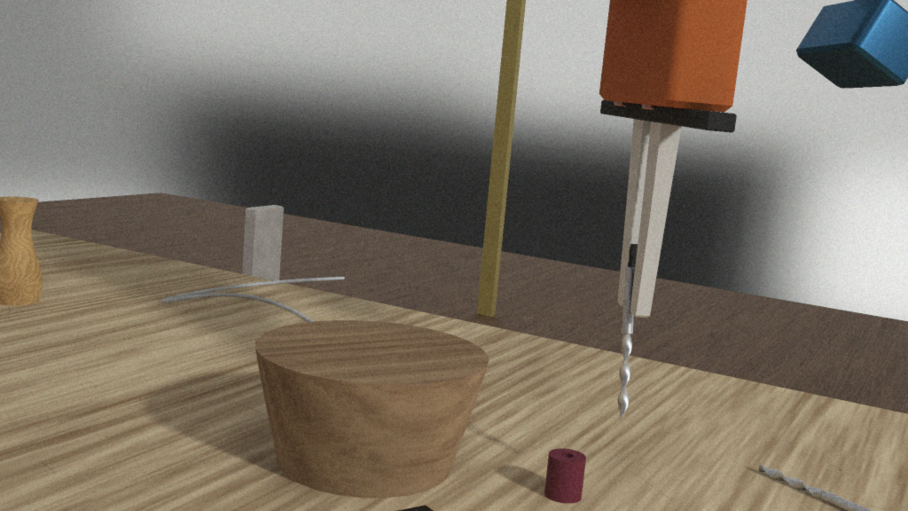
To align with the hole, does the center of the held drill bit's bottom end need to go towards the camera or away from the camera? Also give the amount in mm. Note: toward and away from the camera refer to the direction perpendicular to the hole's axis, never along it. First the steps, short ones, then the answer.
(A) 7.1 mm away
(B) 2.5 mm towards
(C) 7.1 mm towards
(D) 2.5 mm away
Bottom at (622, 416), hole at (567, 455)
Gap along the axis ≈ 16.0 mm
Pushed straight in, it lands at (617, 456)
Its miss has a component of 6.5 px away from the camera
Scale that way ≈ 0.91 px/mm
Offset = 6.5 / 0.91 = 7.1 mm
Answer: C
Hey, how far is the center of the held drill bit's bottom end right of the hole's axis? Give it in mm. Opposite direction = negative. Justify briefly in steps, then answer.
Bottom at (622, 416), hole at (567, 455)
Gap along the axis ≈ 16.0 mm
Pushed straight in, it lands at (617, 456)
Its miss has a component of 49.6 px right
Scale that way ≈ 2.65 px/mm
Offset = 49.6 / 2.65 = 18.7 mm
Answer: 18.7
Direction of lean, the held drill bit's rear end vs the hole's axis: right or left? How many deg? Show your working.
Bottom at (622, 416)
50 mm back along its center line: (630, 285)
If it were straight, that would be at (637, 288)
The difference has a component of 7.4 px left
At about 2.69 px/mm, that's 7.4 / 2.69 = 2.8 mm
Its rear end leans asin(2.8 / 50) = 3° that way, so its bottom points right
Answer: left, 3 degrees
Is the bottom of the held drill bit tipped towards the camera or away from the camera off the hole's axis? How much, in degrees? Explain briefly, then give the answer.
If it were straight, the held drill bit would be seen about 72° from end-on
It's seen about 84° from end-on
Its rear end leans 84 - 72 = 12° away from the camera, so its bottom points towards the camera
Answer: towards, 12 degrees
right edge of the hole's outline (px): (573, 456)
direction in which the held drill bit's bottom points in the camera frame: [-0.07, 1.00, -0.03]
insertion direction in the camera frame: [-0.09, 0.98, 0.17]
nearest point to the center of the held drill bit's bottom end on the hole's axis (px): (572, 415)
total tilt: 12 degrees
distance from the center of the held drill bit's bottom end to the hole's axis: 20.0 mm
